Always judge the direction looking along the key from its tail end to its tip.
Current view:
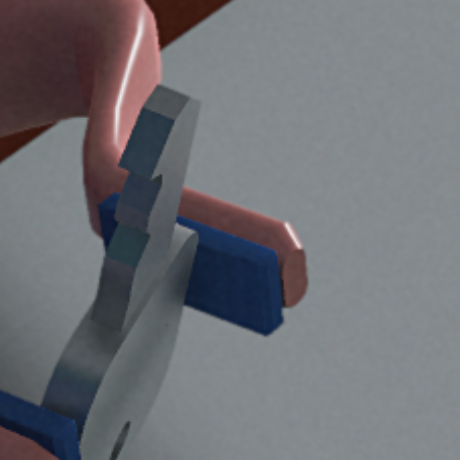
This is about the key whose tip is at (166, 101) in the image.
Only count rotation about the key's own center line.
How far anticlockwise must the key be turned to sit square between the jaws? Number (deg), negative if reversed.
16
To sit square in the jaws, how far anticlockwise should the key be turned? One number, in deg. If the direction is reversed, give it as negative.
16
